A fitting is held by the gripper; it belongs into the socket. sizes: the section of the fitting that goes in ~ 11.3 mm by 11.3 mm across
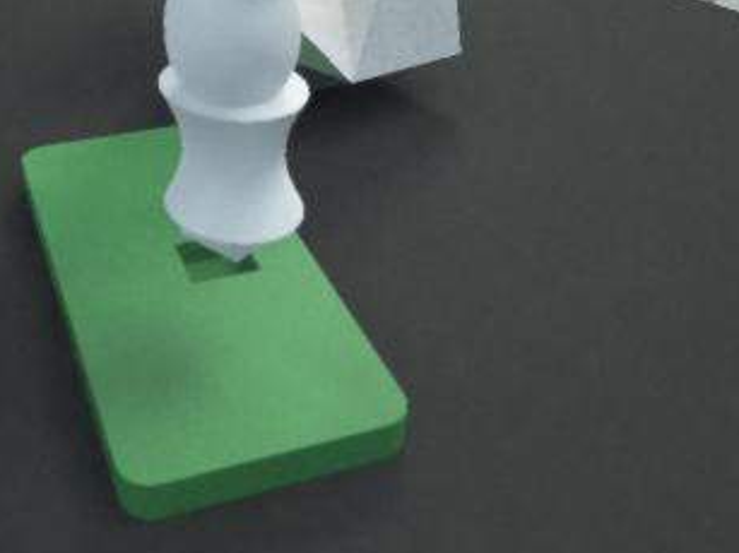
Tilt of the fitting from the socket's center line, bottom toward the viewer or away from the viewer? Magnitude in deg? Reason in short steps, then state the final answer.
Bottom at (233, 233)
30 mm back along its center line: (232, 54)
If it were straight, that would be at (233, 54)
The difference has a component of 0.2 px toward the viewer
At about 3.11 px/mm, that's 0.2 / 3.11 = 0.1 mm
Its tail end leans asin(0.1 / 30) = 0° that way
=> 0°

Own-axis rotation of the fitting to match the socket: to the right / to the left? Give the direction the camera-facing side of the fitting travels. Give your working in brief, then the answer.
Across its bottom, its midline runs from (208, 220) to (260, 246)
Matched to the socket, that would run from (223, 214) to (244, 252)
So it's rolled about 30° to the right
=> left

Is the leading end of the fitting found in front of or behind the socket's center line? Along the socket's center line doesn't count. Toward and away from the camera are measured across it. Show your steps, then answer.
Bottom at (233, 233), socket at (216, 256)
Gap along the axis ≈ 23.9 mm
Pushed straight in, it lands at (233, 350)
Its miss has a component of 93.8 px toward the viewer
Scale that way ≈ 3.53 px/mm
Offset = 93.8 / 3.53 = 26.6 mm
=> in front
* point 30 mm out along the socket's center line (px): (214, 115)
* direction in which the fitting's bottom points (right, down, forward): [-0.01, 0.83, 0.56]
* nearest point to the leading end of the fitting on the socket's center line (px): (215, 146)
